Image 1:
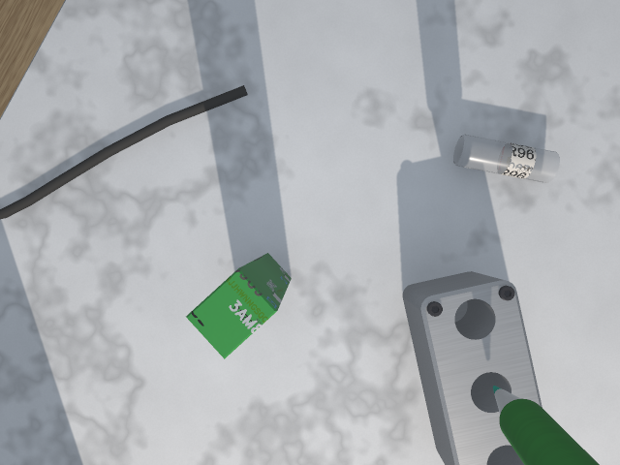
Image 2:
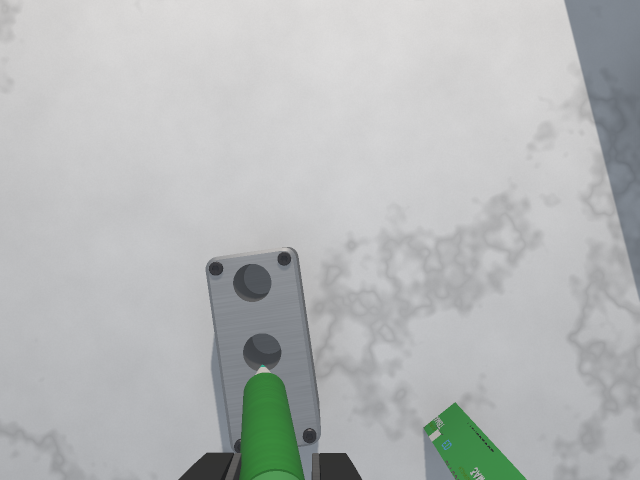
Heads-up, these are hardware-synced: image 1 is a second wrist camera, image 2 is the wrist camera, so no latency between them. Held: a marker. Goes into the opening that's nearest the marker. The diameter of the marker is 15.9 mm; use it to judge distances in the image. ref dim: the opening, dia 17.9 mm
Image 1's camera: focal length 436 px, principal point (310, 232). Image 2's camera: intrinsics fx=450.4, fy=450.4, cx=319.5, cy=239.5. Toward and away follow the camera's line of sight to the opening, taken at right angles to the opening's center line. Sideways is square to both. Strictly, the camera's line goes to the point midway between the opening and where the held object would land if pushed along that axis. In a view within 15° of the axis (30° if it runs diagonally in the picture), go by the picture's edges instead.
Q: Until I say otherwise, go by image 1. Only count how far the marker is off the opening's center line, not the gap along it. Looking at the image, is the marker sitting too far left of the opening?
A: Yes
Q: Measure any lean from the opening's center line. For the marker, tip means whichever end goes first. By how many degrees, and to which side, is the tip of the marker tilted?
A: 7.4° to the right
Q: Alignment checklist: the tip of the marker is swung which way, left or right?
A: right
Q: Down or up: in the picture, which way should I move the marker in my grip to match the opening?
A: down
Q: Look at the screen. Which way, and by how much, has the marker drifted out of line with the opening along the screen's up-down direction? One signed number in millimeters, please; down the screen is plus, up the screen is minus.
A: -4.6 mm
